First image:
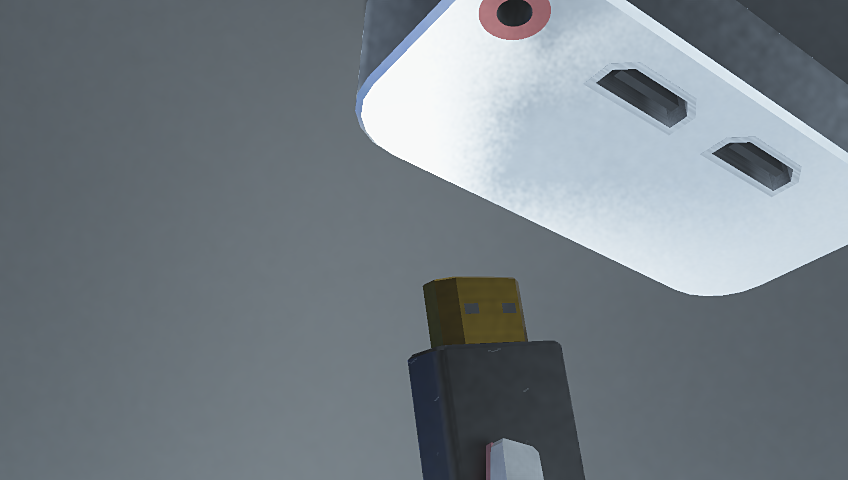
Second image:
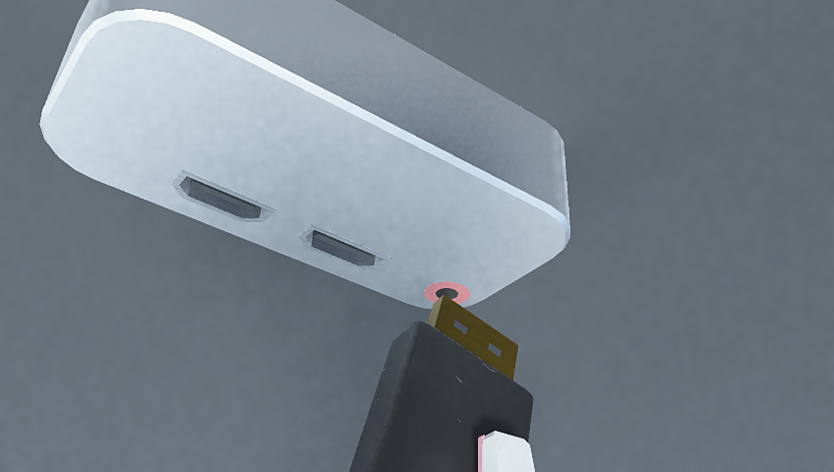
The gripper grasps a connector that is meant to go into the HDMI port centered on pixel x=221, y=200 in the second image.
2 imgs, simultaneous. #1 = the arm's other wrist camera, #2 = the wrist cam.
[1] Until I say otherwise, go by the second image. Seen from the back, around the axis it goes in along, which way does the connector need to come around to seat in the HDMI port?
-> Clockwise
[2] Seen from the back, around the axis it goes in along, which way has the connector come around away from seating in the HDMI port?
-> Counterclockwise
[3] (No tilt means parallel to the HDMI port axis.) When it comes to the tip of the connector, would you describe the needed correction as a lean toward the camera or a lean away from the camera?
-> Toward
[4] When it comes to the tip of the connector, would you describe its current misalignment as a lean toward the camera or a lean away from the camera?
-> Away
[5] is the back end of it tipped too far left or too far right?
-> left
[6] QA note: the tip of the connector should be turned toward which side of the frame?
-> Left
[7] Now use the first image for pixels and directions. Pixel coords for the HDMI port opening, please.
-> (757, 164)
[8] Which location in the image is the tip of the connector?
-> (475, 280)
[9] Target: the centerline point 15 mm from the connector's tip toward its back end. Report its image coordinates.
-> (493, 394)
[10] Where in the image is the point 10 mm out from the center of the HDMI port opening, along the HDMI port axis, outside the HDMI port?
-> (771, 220)
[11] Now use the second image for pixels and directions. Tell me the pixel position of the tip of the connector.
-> (472, 326)
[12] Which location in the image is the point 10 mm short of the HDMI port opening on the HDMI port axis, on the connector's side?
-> (210, 251)
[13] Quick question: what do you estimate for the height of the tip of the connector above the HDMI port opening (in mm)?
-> 21.4
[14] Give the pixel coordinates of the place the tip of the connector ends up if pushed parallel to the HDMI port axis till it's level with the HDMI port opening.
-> (473, 210)
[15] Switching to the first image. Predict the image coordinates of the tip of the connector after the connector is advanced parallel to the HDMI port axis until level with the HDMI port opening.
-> (474, 155)
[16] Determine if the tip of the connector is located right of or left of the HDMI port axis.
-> Left
